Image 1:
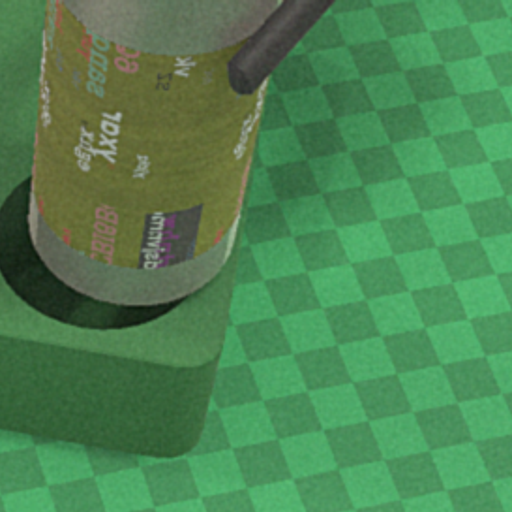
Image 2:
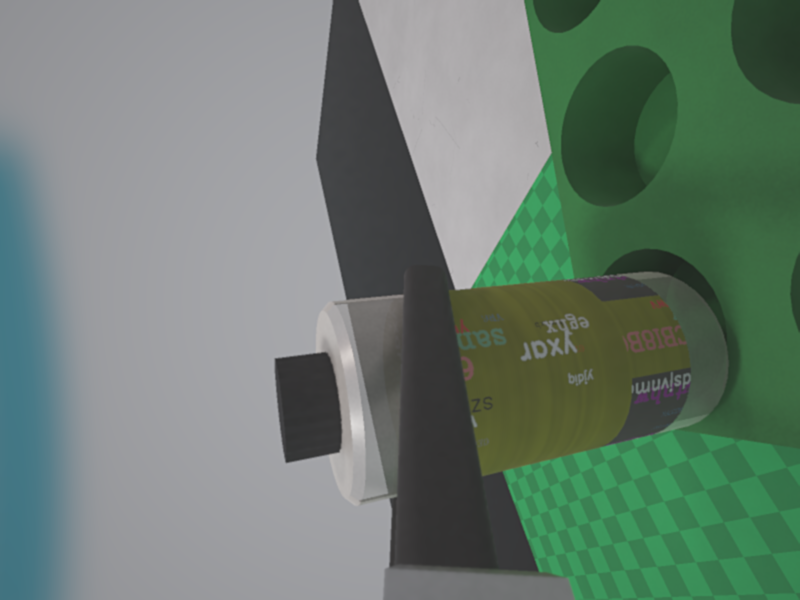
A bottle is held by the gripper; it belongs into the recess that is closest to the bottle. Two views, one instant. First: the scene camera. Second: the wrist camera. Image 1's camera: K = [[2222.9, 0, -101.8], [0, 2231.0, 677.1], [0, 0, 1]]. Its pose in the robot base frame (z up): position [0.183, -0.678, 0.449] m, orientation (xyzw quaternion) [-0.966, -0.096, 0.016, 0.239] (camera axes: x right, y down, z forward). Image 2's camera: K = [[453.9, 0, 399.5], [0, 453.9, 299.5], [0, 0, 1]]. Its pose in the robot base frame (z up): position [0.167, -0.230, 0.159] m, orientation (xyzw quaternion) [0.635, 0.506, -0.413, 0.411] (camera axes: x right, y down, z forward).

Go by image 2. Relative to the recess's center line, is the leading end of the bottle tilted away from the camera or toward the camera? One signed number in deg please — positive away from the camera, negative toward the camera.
0.0

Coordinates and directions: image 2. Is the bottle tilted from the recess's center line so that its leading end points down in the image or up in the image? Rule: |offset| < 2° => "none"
none

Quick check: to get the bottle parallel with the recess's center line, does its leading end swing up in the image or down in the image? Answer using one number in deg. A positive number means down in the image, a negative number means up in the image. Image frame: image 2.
-0.7
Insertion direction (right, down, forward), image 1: [-0.01, 0.46, 0.89]

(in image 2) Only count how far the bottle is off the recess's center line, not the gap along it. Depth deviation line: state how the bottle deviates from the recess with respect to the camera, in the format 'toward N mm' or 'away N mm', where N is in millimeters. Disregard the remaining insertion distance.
toward 3.1 mm
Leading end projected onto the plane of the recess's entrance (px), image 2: (662, 347)
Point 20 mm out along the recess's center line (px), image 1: (107, 185)
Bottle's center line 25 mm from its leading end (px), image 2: (590, 358)
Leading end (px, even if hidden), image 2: (655, 348)
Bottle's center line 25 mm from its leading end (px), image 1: (141, 155)
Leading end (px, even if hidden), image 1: (131, 227)
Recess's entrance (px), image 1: (99, 242)
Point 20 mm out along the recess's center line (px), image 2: (598, 334)
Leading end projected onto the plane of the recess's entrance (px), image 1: (130, 235)
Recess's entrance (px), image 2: (648, 326)
